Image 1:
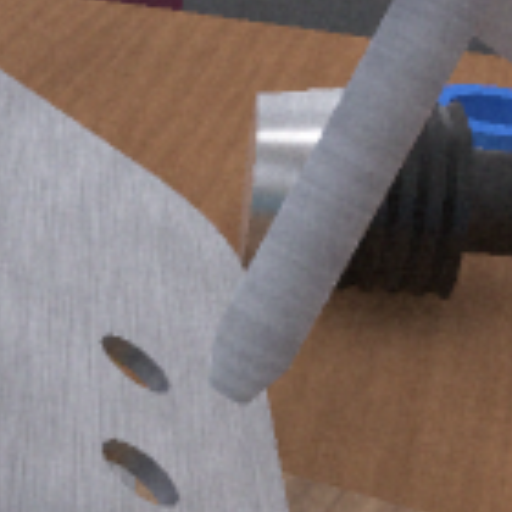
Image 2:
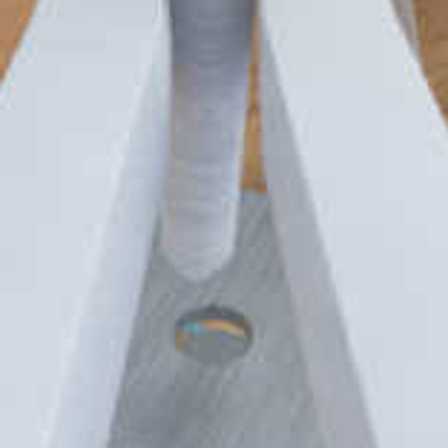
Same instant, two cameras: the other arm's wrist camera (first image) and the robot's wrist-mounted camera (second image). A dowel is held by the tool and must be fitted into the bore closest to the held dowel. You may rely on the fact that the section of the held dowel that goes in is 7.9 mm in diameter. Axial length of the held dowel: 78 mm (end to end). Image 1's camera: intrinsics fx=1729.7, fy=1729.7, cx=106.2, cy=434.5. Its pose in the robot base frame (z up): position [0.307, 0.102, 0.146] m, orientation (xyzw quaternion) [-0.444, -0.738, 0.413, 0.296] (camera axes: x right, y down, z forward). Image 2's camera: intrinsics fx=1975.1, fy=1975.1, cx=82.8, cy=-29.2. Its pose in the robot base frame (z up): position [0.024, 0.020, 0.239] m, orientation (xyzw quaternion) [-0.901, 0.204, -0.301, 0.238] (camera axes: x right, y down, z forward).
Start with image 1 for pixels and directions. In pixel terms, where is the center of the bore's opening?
(140, 473)

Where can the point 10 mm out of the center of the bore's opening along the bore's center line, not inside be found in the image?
(202, 399)

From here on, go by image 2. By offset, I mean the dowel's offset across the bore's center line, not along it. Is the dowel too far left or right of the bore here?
left

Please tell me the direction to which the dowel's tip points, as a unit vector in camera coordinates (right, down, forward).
[0.01, 0.62, 0.79]

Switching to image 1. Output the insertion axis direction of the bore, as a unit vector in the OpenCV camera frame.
[-0.58, 0.71, 0.39]

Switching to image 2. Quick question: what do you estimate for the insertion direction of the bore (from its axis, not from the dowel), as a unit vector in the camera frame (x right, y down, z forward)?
[0.03, 0.80, 0.60]

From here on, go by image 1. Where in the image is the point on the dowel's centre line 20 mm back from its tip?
(329, 208)

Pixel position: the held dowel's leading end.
(227, 394)

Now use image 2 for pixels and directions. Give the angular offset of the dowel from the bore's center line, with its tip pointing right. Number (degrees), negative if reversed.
-2

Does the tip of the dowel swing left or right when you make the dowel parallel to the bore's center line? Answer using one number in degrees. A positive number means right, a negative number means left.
+2

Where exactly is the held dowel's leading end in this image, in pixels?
(196, 263)

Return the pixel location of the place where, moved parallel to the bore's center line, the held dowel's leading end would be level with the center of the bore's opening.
(195, 333)

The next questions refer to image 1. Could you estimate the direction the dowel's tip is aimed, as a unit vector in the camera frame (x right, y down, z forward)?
[-0.46, 0.86, 0.22]

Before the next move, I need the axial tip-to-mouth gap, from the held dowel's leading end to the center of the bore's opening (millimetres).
11.6

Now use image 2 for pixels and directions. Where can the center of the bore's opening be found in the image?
(212, 334)

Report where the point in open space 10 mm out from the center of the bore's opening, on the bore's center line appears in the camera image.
(213, 273)

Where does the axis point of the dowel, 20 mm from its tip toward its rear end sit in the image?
(202, 167)

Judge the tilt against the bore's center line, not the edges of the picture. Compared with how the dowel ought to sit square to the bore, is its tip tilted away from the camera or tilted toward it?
Away from the camera

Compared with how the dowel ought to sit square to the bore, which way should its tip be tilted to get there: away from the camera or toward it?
Toward it

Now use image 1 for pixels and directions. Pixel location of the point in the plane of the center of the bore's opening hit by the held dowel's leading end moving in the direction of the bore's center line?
(155, 478)

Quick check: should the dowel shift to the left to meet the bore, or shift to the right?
It should shift to the left.

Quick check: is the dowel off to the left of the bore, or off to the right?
It's off to the right.

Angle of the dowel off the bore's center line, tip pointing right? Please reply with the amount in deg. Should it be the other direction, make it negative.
+11

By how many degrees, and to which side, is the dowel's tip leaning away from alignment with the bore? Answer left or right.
11 degrees, right

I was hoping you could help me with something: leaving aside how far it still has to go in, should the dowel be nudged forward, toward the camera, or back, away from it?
forward

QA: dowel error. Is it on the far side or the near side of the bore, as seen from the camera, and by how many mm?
Far side, 1.3 mm
